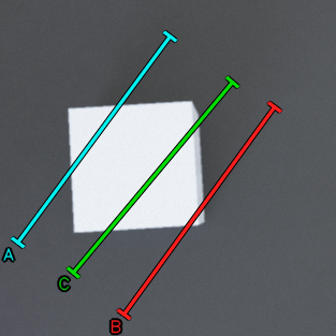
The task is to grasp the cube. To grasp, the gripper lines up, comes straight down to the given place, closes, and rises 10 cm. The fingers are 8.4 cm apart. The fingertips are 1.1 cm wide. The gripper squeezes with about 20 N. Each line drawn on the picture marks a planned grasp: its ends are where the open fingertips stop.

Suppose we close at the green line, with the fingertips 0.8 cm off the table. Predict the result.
It's held firmly, and lifts cleanly.
